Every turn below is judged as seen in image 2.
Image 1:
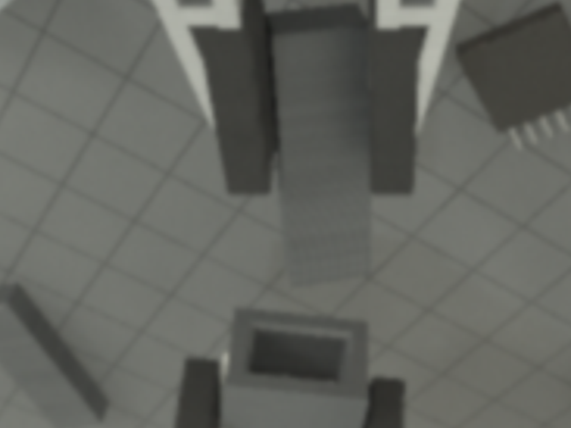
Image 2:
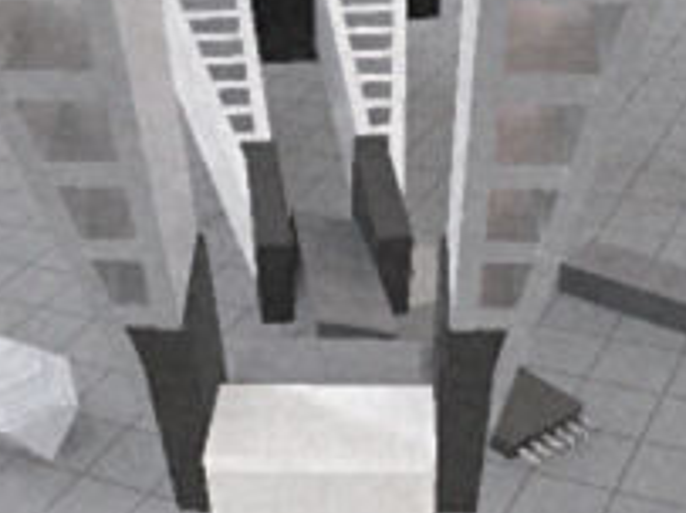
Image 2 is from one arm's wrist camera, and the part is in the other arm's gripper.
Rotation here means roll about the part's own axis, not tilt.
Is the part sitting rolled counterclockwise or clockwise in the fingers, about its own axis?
Clockwise
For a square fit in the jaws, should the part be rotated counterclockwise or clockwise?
Counterclockwise
